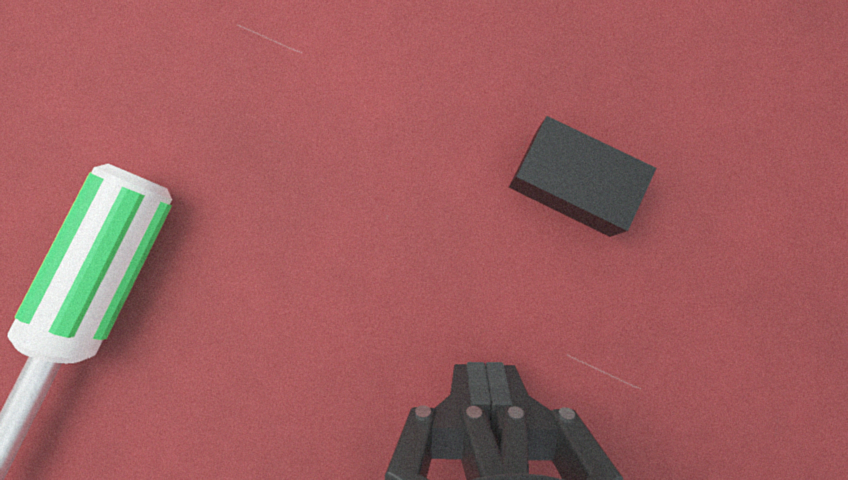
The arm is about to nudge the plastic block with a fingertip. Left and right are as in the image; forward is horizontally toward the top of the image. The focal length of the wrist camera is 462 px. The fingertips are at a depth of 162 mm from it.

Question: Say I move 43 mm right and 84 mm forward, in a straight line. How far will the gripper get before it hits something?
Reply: About 60 mm

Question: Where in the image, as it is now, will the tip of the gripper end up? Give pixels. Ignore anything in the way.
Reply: [594, 147]

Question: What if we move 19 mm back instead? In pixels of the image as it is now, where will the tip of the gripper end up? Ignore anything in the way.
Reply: [484, 434]

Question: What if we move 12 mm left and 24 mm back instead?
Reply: [449, 451]

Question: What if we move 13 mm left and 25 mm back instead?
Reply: [446, 453]
